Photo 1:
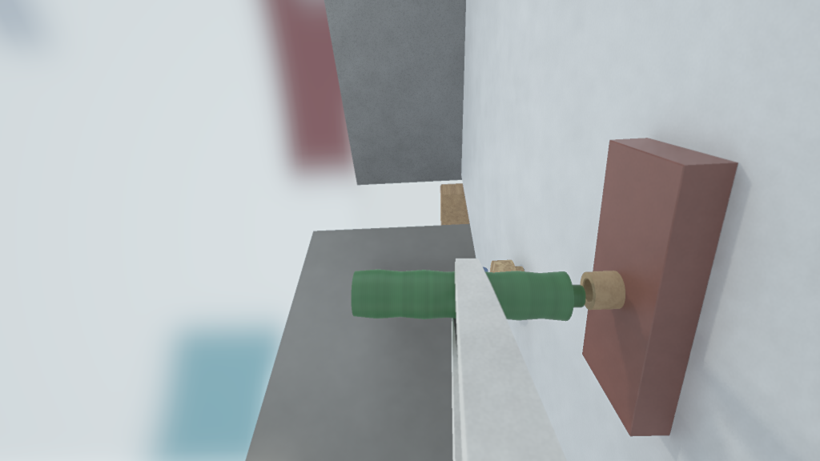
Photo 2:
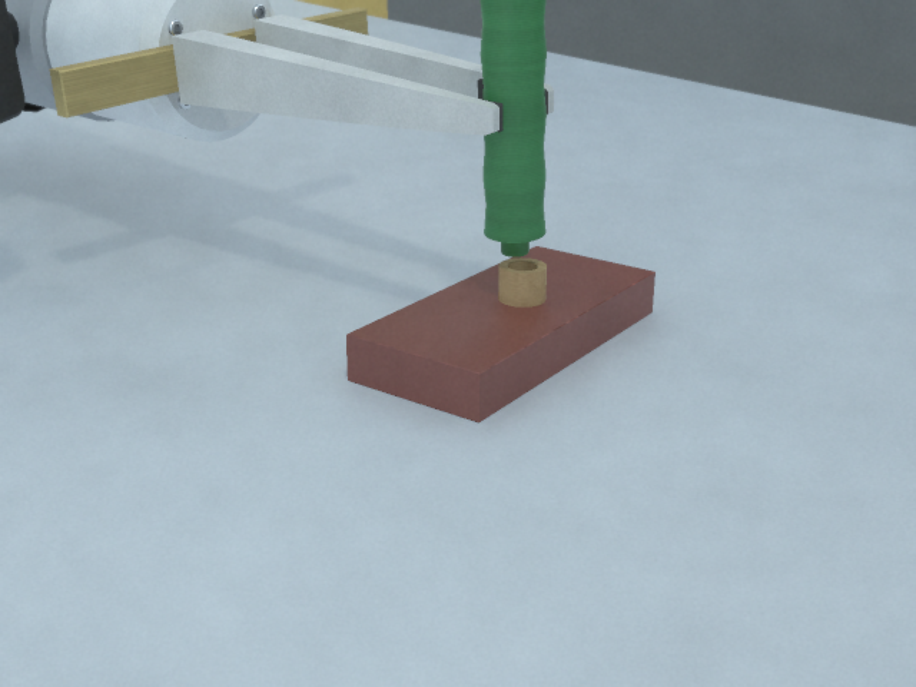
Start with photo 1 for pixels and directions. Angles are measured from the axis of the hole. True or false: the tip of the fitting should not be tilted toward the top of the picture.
False

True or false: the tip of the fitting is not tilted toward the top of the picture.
True

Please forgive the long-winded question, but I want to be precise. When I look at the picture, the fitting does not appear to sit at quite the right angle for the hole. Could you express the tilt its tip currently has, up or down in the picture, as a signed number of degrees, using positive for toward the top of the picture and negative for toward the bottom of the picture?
-3°

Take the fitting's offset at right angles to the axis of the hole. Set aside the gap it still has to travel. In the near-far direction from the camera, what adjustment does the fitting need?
Move it farther from the camera.

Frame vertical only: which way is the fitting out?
Toward the bottom

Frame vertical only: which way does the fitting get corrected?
Toward the top

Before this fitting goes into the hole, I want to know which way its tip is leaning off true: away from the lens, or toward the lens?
Away from the lens

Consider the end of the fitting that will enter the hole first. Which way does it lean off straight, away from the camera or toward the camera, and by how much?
Away from the camera, 2°
